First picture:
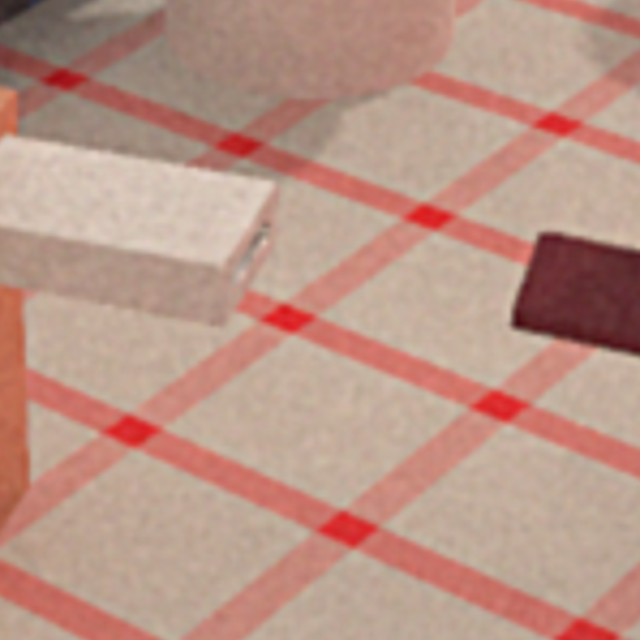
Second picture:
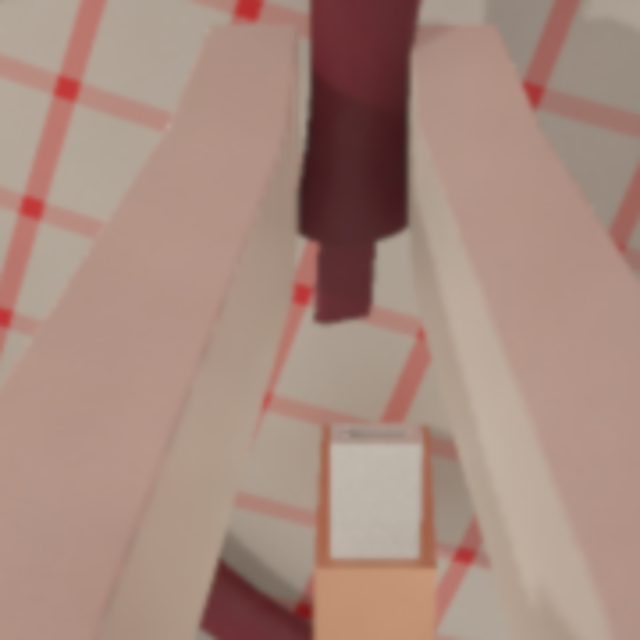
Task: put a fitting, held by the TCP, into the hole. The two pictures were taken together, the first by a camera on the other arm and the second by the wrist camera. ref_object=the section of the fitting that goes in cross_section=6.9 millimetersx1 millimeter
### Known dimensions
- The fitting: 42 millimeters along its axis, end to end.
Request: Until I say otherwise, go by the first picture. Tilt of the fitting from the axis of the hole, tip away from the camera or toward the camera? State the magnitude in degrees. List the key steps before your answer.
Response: If it were straight, the fitting would be seen about 79° from end-on
It's seen about 77° from end-on
Its back end leans 79 - 77 = 2° toward the camera, so its tip points away from the camera
Answer: away, 2 degrees
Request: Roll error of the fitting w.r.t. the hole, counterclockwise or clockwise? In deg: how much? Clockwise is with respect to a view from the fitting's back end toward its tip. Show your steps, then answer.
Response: Across its tip, its midline runs from (508, 323) to (543, 226)
Matched to the hole, that would run from (507, 304) to (543, 245)
So it's rolled about 26° counterclockwise
Answer: counterclockwise, 26 degrees
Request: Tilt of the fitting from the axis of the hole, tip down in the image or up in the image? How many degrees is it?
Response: up, 2 degrees
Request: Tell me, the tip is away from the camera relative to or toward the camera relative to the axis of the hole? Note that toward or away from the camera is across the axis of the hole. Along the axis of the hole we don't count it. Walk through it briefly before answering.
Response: The first picture: tip at (526, 274), hole at (250, 253)
The second picture: tip at (344, 319), hole at (376, 433)
Let g be the gap along the axis, d the offset away from the first picture's camera, and s the offset downward in the first picture
s ≈ -1.6 mm
In the first picture it looks 15.4 mm out along the axis: 0.96 g + 0.27 d = 15.4
In the second picture it looks -3.5 mm across the axis (right is positive): -0.84 d + 0.54 s = -3.5
Solving: g = 15.2 mm, d = 3.1 mm
Answer: away
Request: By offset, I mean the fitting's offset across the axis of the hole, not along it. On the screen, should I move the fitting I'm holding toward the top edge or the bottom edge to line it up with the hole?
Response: bottom
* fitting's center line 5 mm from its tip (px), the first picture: (613, 292)
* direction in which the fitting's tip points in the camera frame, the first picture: [-0.89, -0.18, 0.41]
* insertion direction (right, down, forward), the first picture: [-0.92, -0.16, 0.36]
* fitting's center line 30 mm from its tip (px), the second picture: (361, 63)
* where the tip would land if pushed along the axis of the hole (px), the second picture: (344, 431)
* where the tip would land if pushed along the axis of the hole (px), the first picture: (269, 228)
